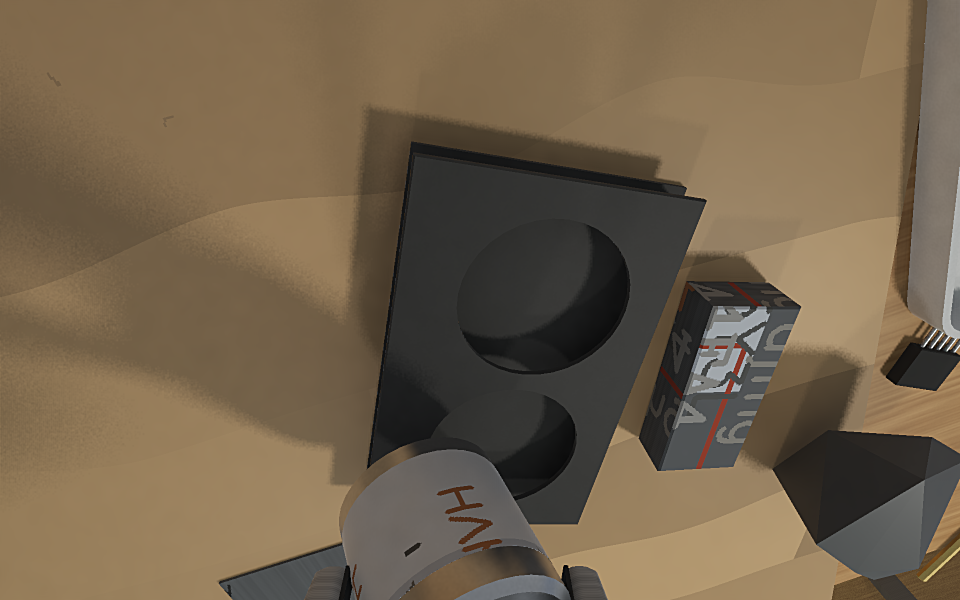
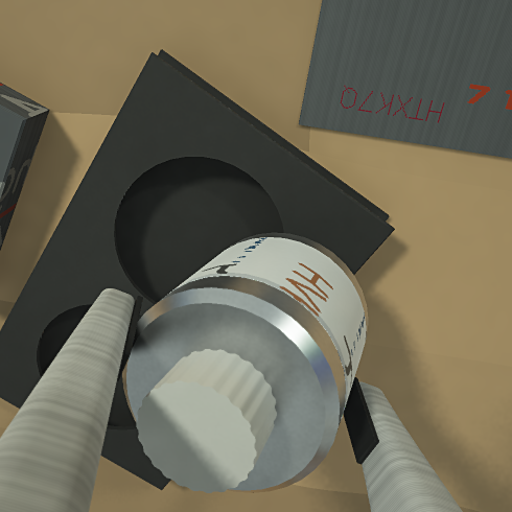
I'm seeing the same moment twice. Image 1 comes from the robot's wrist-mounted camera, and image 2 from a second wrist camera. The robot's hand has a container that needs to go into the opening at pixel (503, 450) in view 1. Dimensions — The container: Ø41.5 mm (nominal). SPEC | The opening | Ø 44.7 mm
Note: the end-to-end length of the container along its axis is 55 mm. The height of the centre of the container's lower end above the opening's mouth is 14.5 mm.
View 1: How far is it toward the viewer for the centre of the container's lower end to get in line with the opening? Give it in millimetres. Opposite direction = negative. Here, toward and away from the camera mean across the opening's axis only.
-4.8

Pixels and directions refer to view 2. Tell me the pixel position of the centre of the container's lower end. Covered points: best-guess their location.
[281, 314]

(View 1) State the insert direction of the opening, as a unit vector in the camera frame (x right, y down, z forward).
[-0.16, -0.48, 0.87]

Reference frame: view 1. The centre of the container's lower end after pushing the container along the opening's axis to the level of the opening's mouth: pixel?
[415, 455]

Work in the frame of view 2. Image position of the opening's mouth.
[198, 243]

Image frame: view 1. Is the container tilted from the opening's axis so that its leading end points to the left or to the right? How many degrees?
left, 14°

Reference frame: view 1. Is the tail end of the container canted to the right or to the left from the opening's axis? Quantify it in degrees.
right, 14°

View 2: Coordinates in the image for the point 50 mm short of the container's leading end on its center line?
[206, 421]

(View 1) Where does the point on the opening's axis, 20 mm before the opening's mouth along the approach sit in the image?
[517, 506]

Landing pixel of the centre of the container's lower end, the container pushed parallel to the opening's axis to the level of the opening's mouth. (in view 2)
[283, 289]

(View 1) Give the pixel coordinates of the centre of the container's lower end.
[418, 495]

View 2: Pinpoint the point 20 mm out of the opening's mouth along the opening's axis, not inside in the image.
[184, 275]

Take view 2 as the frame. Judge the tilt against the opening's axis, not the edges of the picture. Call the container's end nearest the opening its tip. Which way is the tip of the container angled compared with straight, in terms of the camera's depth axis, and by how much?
Away from the camera, 3°

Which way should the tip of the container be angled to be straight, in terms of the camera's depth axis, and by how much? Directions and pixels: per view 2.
Toward the camera, 3°
